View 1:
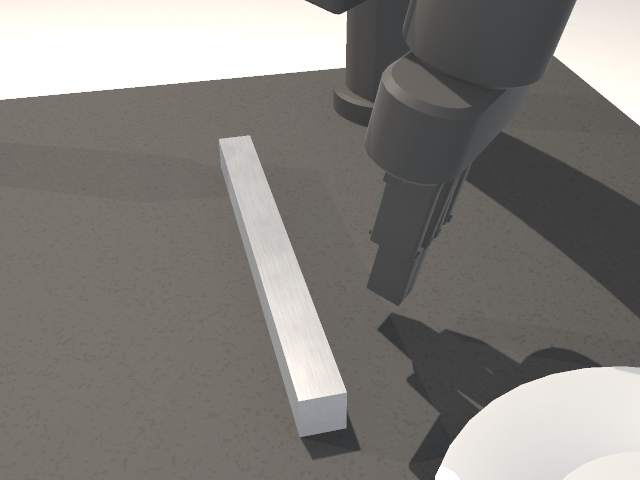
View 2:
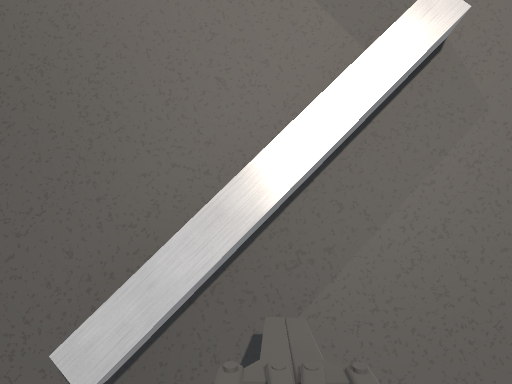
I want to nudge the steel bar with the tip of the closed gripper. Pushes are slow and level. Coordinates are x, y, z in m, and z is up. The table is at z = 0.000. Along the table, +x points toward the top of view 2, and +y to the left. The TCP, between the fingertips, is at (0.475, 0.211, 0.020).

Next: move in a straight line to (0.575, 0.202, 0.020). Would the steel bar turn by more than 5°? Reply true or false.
false

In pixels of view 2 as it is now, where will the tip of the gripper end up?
(297, 135)

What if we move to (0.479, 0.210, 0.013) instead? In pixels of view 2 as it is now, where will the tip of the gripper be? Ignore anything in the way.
(285, 329)

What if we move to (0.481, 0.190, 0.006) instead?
(324, 323)

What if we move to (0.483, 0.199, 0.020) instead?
(310, 321)

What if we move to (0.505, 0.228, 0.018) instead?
(247, 274)

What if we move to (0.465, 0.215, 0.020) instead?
(276, 364)
